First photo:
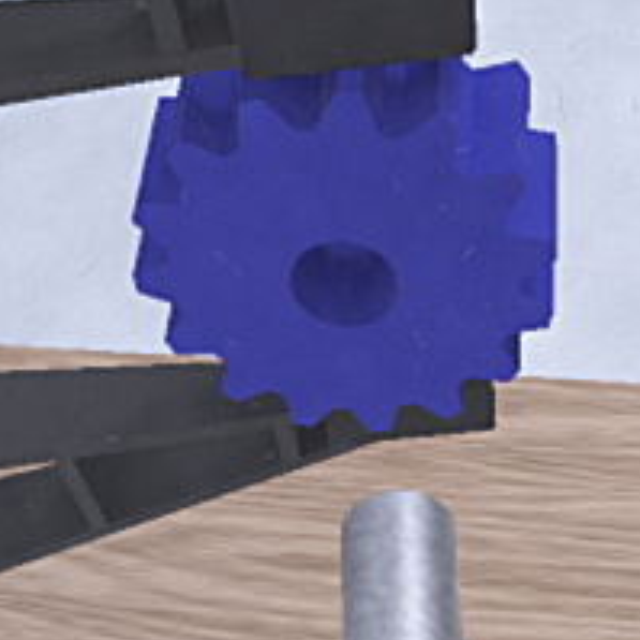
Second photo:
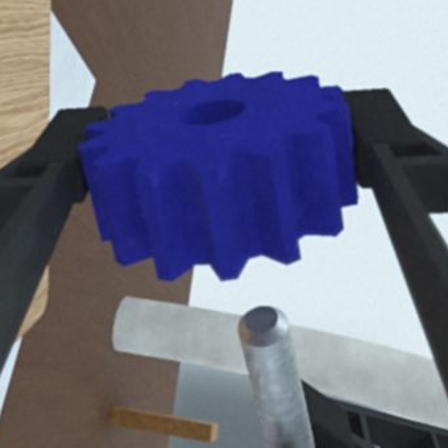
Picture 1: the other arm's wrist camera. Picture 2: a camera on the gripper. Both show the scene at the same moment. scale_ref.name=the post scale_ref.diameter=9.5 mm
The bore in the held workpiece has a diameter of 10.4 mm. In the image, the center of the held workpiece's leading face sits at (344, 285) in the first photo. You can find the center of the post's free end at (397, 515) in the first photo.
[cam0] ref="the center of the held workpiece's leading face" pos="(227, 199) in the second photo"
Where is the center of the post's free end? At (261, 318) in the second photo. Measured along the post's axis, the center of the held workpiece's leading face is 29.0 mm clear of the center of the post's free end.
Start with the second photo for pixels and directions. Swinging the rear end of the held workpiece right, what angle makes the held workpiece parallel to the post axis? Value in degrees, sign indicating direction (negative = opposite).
-3

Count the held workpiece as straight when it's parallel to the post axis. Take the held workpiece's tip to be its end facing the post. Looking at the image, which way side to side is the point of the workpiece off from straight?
Left

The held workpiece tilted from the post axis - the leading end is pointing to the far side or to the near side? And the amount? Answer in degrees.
near side, 5°

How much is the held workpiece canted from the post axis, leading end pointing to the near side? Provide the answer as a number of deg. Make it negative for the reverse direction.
5

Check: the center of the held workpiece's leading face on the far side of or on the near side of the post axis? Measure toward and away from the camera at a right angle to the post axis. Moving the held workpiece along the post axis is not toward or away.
near side

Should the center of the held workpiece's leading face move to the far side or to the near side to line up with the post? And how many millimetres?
far side, 4.1 mm
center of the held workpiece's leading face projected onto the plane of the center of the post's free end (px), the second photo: (260, 337)
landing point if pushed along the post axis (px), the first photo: (348, 522)
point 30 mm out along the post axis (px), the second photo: (228, 178)

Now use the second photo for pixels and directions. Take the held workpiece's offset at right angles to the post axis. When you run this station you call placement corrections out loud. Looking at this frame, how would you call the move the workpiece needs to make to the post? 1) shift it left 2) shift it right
2

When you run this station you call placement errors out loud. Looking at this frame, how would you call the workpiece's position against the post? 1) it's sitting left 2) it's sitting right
1
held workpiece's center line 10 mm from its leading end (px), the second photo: (216, 140)

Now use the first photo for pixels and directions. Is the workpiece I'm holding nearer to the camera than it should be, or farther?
It's farther than it should be.

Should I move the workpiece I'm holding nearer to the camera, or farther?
I should move it nearer.
